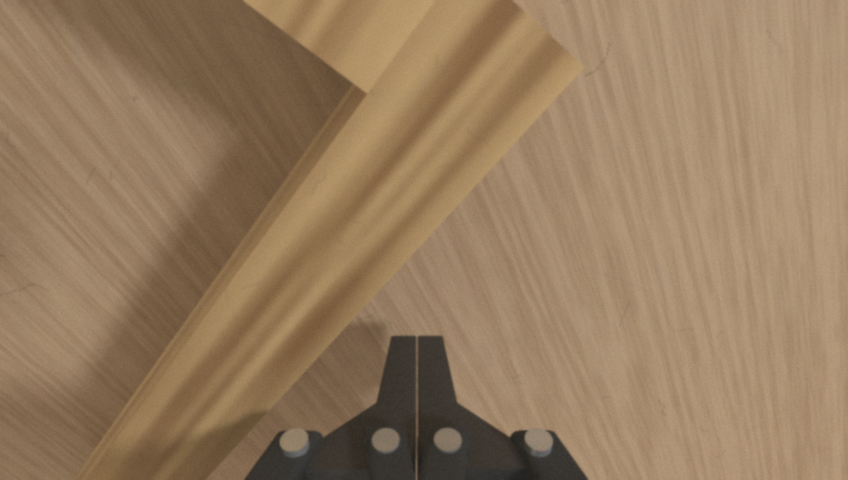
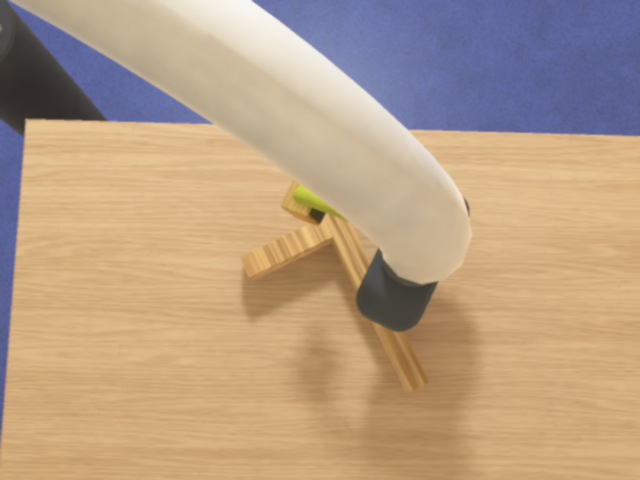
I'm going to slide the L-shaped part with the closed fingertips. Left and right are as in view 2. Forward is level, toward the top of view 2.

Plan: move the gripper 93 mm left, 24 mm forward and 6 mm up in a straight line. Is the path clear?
No.
